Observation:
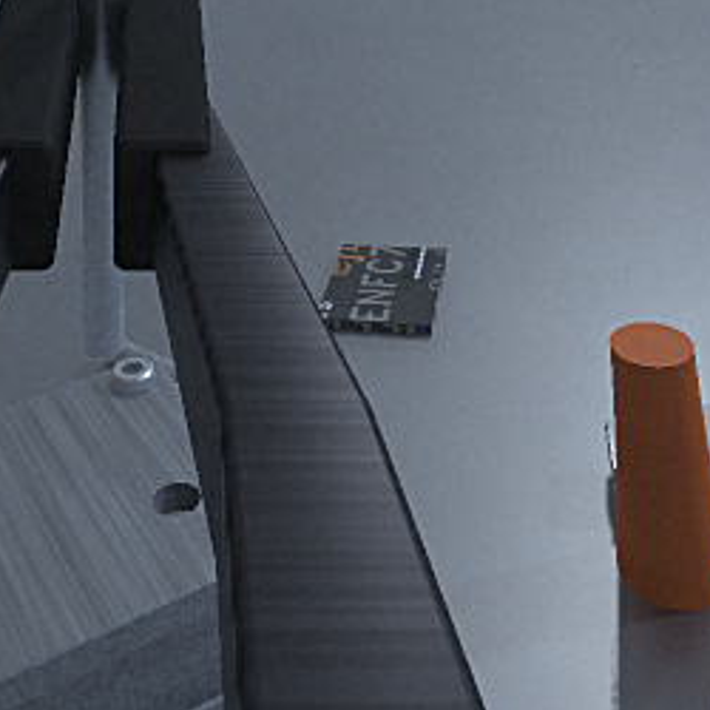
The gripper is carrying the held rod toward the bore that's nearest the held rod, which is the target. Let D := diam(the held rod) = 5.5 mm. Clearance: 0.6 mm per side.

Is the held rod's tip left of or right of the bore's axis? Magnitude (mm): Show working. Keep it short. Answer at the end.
Tip at [102, 349], bore at [176, 499]
Gap along the axis ≈ 24.1 mm
Pushed straight in, it lands at [124, 528]
Its miss has a component of 55.4 px left
Scale that way ≈ 7.63 px/mm
Offset = 55.4 / 7.63 = 7.3 mm
Final answer: 7.3 mm left
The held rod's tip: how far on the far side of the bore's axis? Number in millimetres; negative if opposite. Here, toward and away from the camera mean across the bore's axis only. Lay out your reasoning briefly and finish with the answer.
Tip at [102, 349], bore at [176, 499]
Gap along the axis ≈ 24.1 mm
Pushed straight in, it lands at [124, 528]
Its miss has a component of 19.0 px towards the camera
Scale that way ≈ 5.18 px/mm
Offset = 19.0 / 5.18 = 3.7 mm
Final answer: -3.7
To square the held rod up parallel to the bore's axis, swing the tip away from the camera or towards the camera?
Towards
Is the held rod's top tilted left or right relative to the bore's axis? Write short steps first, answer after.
Tip at [102, 349]
30 mm back along its center line: [101, 138]
If it were straight, that would be at [73, 123]
The difference has a component of 26.6 px right
At about 8.0 px/mm, that's 26.6 / 8.0 = 3.3 mm
Its top leans asin(3.3 / 30) = 6° that way, so its tip points left
Final answer: Right
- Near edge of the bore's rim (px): [179, 515]
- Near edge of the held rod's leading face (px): [102, 360]
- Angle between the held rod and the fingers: 90°
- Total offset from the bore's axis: 8.1 mm
